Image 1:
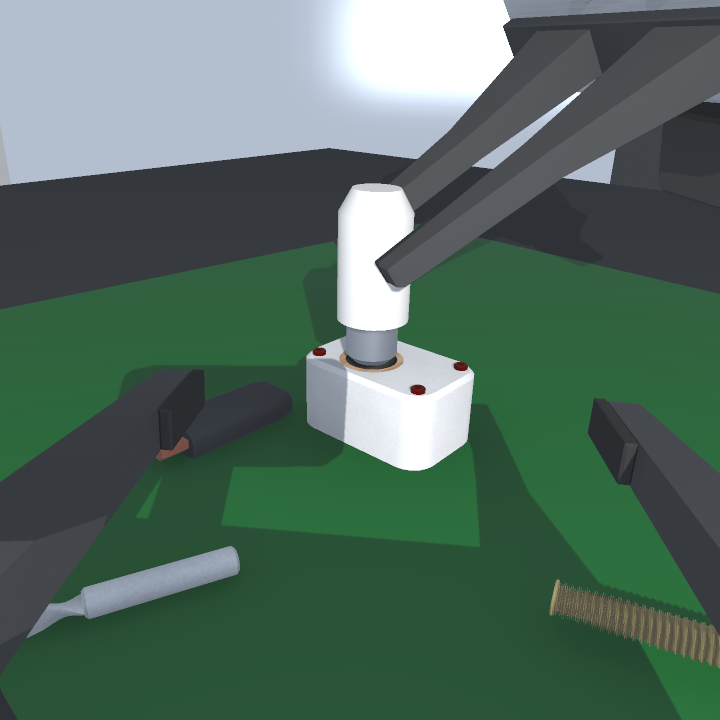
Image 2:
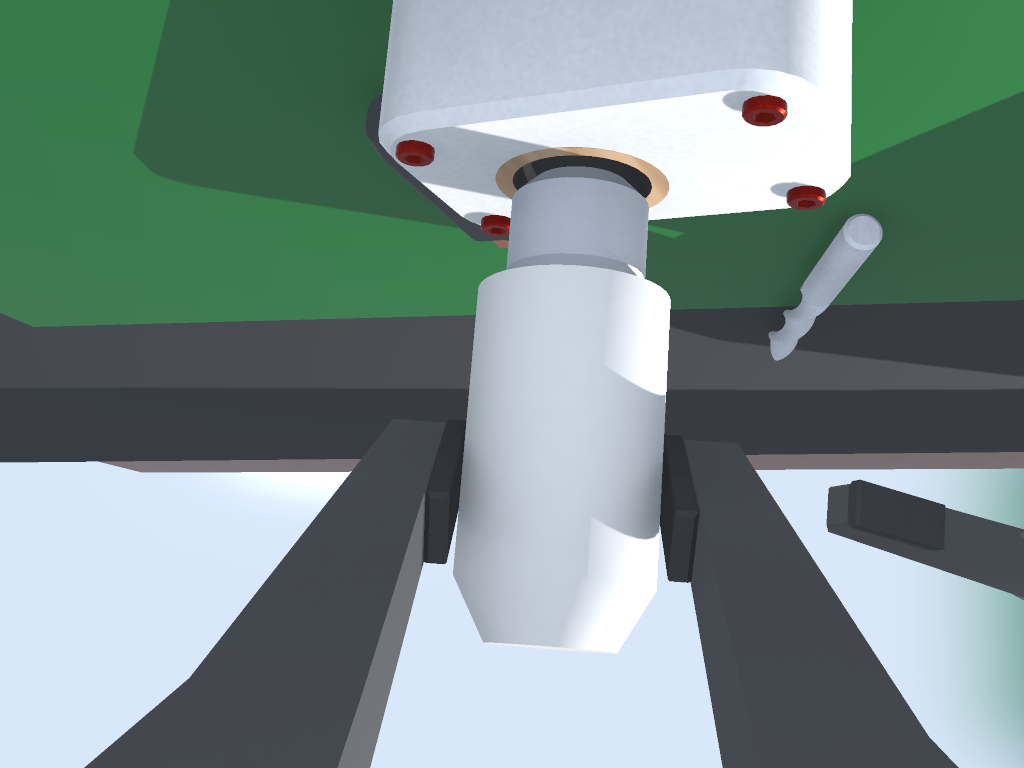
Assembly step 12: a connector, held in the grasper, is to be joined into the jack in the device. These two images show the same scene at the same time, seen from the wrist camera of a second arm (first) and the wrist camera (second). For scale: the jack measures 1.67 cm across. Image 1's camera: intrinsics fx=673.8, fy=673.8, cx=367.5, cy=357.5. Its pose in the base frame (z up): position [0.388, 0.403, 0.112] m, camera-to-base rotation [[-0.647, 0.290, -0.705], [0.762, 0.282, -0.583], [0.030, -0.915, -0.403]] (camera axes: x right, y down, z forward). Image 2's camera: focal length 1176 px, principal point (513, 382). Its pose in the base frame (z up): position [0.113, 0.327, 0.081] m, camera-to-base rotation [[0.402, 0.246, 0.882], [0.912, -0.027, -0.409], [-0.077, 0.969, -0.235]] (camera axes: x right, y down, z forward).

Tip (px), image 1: (371, 358)
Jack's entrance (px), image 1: (371, 358)
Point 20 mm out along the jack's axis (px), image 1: (373, 300)
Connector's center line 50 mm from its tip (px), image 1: (376, 202)
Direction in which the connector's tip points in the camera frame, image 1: [-0.03, 0.92, 0.40]
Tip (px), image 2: (581, 186)
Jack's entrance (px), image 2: (582, 184)
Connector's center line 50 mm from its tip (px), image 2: (552, 609)
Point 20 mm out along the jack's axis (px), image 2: (571, 345)
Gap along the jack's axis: 0 mm
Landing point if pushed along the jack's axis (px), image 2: (581, 185)
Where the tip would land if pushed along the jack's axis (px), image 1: (371, 358)
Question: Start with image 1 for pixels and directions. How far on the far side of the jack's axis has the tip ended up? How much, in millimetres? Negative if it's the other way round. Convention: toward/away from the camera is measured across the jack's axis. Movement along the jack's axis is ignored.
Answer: 0
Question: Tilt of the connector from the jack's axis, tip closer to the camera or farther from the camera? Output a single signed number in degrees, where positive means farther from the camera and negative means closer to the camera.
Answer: 0
